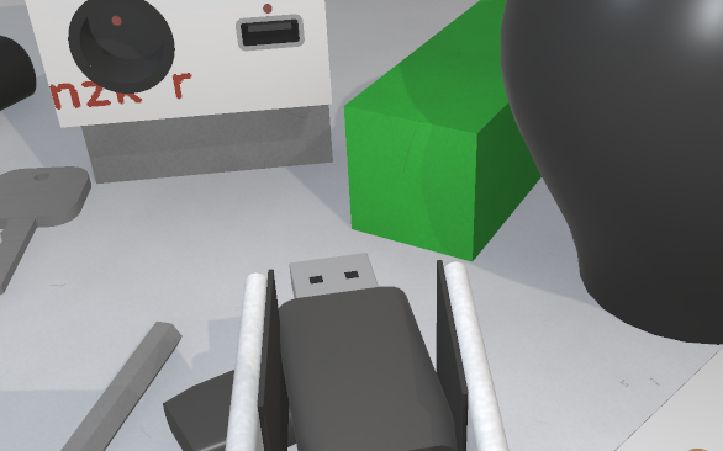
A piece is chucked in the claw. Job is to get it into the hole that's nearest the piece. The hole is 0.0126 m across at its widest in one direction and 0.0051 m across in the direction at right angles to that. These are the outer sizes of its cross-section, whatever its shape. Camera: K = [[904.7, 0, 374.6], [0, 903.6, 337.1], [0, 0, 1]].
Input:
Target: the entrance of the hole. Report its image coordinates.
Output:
[270, 32]
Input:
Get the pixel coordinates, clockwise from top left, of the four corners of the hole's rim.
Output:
[240, 23], [297, 18], [299, 41], [243, 46]
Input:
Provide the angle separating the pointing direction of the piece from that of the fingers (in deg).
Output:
8.1°
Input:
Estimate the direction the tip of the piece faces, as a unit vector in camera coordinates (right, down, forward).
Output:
[-0.19, -0.60, 0.78]
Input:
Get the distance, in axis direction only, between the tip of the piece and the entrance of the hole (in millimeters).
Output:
84.9 mm
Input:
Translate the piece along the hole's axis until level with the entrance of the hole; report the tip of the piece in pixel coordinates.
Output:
[299, 56]
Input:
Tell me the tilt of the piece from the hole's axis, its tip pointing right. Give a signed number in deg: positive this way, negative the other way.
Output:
-4.1
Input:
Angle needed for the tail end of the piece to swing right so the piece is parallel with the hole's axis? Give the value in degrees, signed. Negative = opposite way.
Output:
-4.1
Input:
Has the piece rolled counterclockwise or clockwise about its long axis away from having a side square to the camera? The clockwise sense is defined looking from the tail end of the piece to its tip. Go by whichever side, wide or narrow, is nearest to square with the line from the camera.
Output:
clockwise
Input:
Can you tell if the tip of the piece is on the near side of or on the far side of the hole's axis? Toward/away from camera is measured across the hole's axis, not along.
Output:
far side
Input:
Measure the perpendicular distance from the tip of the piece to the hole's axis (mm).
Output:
8.3 mm
